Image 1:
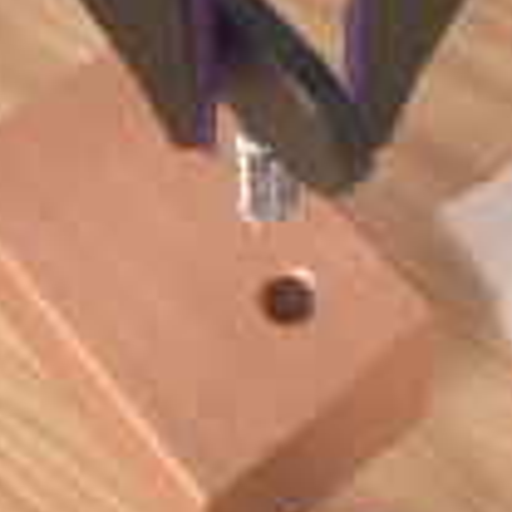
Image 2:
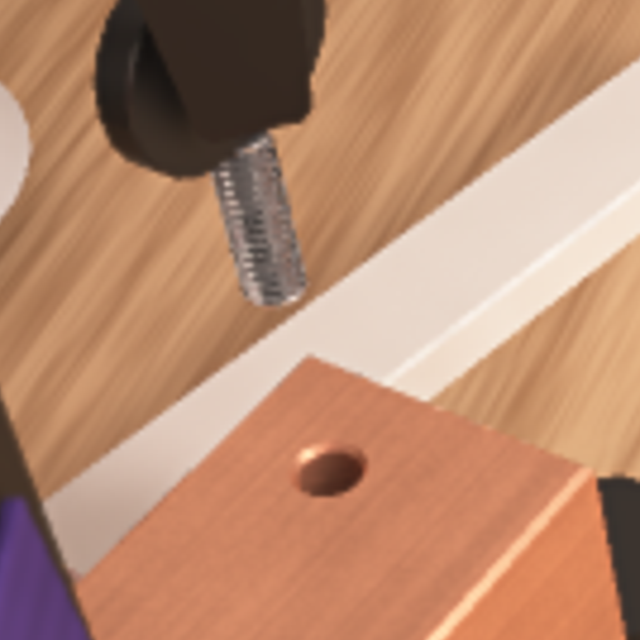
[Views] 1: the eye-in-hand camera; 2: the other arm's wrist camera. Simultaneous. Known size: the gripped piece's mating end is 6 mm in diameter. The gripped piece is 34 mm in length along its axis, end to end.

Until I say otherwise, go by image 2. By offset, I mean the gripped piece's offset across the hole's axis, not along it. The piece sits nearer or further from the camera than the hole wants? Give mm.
Nearer, 2 mm.

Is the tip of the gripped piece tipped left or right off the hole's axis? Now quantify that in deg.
left, 2°

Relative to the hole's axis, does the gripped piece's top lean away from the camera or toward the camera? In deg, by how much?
away, 2°
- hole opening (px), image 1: (288, 297)
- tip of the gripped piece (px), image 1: (267, 200)
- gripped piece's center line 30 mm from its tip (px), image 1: (269, 52)
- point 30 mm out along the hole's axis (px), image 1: (284, 174)
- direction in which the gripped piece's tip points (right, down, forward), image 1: [-0.03, 0.50, 0.87]
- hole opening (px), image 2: (328, 469)
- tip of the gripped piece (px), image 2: (275, 288)
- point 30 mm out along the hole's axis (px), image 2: (257, 225)
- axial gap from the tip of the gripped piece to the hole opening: 2.4 cm
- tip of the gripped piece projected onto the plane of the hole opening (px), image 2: (332, 481)
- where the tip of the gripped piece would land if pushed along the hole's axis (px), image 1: (273, 297)
